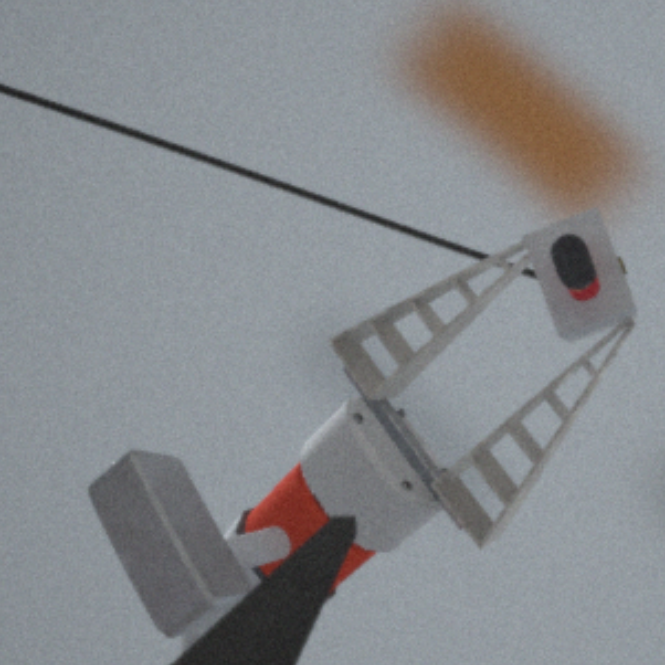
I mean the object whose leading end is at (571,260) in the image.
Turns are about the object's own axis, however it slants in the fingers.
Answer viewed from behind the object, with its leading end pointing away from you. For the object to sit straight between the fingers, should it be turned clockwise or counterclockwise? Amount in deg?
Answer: 19 degrees clockwise

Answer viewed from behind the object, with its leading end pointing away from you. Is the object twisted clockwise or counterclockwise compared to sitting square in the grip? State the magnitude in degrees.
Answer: 19 degrees counterclockwise

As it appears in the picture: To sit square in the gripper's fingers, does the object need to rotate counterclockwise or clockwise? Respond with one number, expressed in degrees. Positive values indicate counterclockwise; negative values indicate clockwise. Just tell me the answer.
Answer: +19

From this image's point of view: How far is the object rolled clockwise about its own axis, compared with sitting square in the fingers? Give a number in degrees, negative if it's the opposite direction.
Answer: +19
